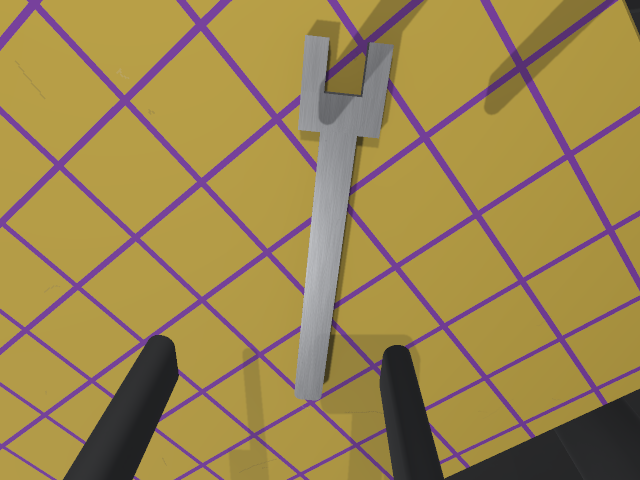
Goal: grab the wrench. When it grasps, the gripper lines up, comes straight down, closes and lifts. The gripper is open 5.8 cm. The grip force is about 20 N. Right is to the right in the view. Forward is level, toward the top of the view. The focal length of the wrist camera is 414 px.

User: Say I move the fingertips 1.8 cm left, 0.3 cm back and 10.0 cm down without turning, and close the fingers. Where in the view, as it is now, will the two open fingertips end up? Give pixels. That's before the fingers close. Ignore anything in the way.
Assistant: [207, 229] and [321, 234]

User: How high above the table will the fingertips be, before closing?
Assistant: 0.7 cm

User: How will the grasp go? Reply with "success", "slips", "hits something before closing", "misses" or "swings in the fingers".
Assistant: hits something before closing

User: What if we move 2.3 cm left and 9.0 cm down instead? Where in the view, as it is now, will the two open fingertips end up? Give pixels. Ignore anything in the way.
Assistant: [191, 231] and [311, 236]

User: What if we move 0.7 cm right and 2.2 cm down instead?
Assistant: [220, 314] and [394, 321]

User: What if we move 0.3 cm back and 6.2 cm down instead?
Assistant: [226, 265] and [363, 270]
